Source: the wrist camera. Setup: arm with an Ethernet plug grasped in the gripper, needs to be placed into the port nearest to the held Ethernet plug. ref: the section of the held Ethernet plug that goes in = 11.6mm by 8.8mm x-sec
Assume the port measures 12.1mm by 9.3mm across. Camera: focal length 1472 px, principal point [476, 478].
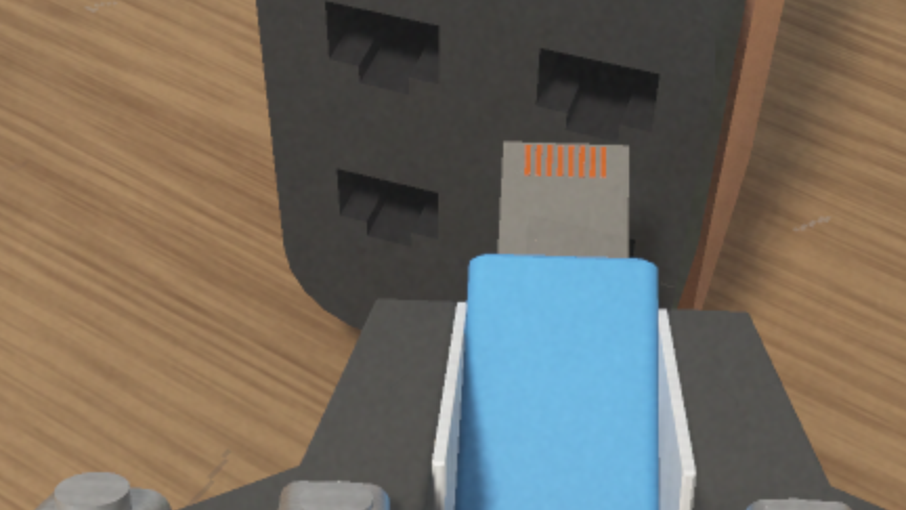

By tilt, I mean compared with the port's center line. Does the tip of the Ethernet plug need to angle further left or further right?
Further right
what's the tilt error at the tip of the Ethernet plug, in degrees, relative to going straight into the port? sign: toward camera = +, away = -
+7°
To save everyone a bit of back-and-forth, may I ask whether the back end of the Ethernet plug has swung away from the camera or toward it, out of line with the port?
Away
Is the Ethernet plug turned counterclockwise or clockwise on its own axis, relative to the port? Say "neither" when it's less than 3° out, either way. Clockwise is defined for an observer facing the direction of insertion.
neither
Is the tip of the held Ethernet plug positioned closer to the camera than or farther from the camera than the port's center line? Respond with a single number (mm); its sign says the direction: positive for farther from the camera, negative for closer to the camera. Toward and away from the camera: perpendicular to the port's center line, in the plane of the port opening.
0.0
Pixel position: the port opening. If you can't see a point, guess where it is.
[596, 90]
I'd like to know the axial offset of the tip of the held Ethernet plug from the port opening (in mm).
11.5
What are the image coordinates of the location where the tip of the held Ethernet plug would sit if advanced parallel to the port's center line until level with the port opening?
[596, 90]
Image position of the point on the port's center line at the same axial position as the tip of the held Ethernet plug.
[564, 164]
